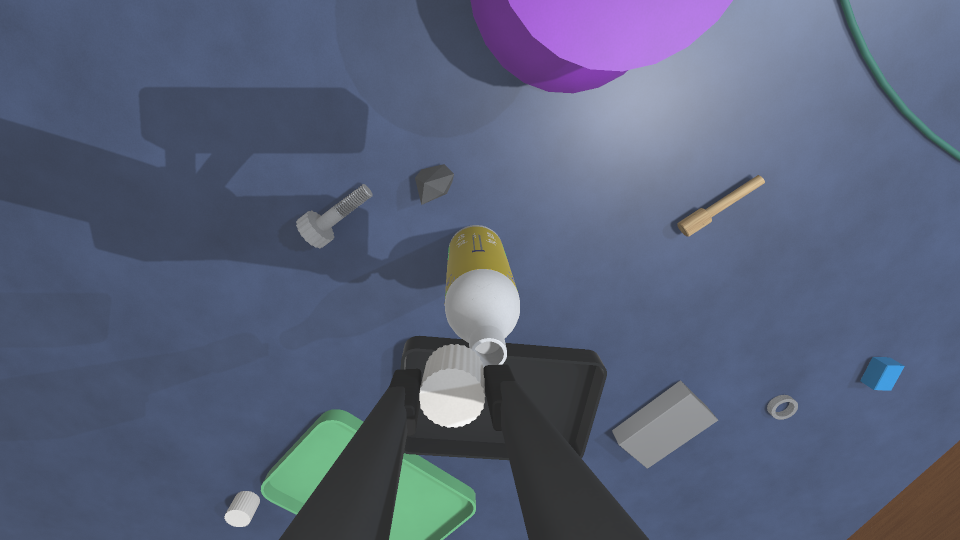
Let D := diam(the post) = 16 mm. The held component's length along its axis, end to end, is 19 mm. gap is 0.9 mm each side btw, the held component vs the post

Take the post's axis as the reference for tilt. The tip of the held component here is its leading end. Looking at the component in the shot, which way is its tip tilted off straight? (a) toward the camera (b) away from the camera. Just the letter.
b
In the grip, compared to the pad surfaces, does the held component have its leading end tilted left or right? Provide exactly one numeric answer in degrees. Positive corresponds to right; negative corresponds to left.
3.9
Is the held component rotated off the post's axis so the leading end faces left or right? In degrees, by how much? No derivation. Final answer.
Right, 1.7 deg
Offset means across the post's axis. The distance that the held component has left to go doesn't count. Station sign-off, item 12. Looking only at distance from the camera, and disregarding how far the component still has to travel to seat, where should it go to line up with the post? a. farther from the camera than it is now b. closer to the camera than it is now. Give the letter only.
a
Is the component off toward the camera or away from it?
toward
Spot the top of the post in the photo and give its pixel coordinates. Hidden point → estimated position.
[488, 354]
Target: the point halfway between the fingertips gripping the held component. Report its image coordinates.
[452, 378]
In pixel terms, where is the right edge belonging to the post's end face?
[507, 353]
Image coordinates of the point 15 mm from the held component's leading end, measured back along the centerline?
[452, 391]
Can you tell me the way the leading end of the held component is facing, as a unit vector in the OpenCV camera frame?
[0.00, -0.25, 0.97]
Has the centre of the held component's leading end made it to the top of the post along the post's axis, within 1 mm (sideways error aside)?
No
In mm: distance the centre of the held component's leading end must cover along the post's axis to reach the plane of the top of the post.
15.0 mm
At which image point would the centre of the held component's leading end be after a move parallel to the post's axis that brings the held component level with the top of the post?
[454, 349]
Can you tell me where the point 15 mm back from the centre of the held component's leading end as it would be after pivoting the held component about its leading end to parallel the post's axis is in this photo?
[454, 397]
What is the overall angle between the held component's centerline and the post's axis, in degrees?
8.3 deg
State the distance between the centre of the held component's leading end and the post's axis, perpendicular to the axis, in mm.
14.5 mm
